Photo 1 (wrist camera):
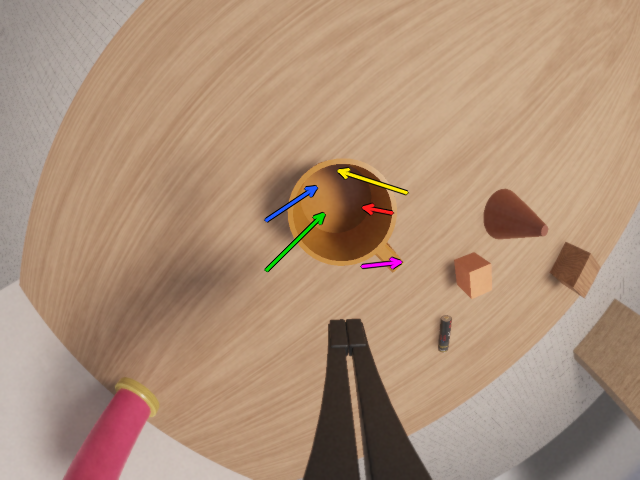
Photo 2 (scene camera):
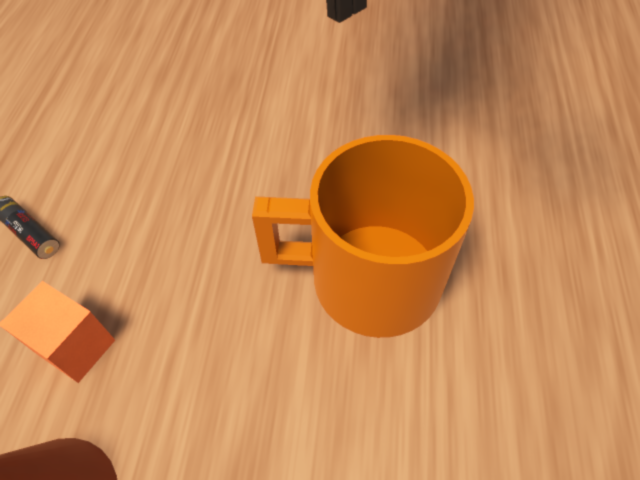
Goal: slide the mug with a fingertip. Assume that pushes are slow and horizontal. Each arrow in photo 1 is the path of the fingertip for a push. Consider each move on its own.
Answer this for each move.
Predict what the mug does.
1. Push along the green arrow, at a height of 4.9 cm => It slides, and turns clockwise by about 5° (seen from above).
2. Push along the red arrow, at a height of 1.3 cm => It slides along with almost no turn.
